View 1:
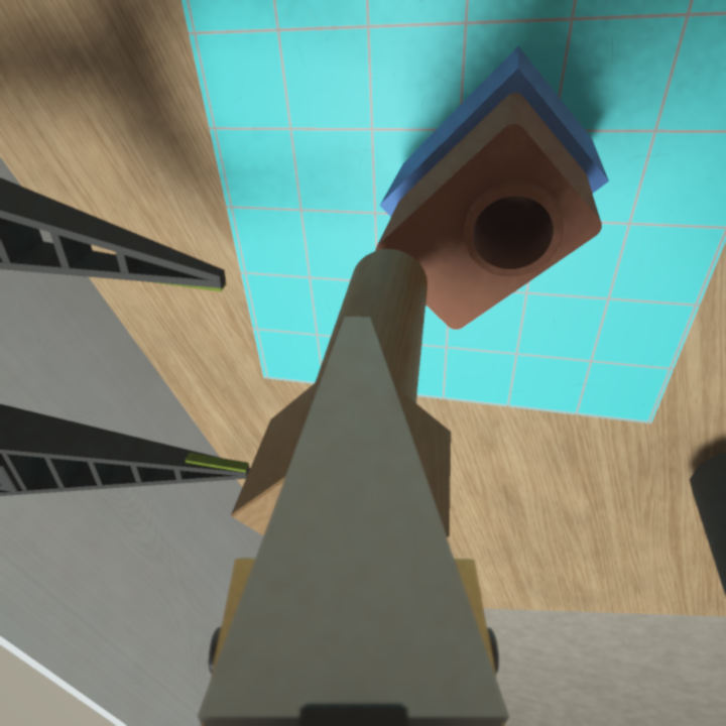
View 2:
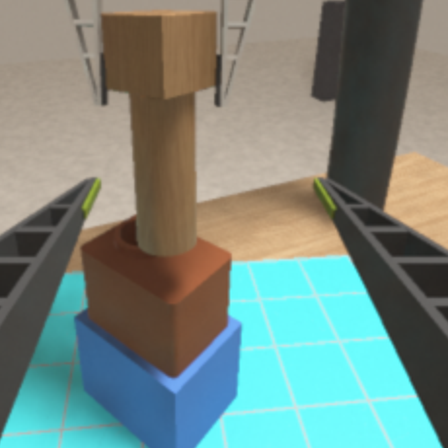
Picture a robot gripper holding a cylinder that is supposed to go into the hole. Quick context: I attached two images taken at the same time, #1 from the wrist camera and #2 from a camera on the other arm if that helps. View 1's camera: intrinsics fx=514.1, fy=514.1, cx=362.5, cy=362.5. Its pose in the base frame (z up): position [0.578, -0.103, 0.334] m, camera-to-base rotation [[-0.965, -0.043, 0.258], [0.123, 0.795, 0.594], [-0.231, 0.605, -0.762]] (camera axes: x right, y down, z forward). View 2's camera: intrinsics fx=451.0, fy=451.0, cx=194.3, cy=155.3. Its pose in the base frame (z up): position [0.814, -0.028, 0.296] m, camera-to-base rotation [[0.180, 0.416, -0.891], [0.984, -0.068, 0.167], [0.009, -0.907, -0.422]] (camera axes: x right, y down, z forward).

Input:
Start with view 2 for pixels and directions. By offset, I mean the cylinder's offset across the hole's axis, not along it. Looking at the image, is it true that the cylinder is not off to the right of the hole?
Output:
No
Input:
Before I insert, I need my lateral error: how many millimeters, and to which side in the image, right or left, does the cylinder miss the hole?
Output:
12.9 mm, right
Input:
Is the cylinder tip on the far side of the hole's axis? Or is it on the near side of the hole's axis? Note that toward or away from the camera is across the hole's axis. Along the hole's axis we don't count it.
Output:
Near side
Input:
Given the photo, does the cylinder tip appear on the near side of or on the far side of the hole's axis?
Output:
Near side
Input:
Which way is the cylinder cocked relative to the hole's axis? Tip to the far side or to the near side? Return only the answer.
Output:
Near side
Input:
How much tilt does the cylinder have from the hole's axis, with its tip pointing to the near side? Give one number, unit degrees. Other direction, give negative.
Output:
5
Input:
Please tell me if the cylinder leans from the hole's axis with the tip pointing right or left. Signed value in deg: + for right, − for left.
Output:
1
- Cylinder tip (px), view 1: [389, 284]
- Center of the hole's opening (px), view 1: [512, 234]
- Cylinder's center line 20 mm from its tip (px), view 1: [383, 311]
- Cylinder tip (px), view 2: [167, 240]
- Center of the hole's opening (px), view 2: [144, 231]
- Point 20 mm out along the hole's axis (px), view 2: [143, 204]
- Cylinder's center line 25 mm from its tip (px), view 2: [165, 196]
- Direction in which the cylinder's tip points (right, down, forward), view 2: [0.01, 0.94, 0.34]
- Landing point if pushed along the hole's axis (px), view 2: [168, 278]
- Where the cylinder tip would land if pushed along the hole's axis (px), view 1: [400, 256]
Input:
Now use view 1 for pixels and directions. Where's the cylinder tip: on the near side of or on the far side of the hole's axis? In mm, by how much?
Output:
Far side, 19.0 mm
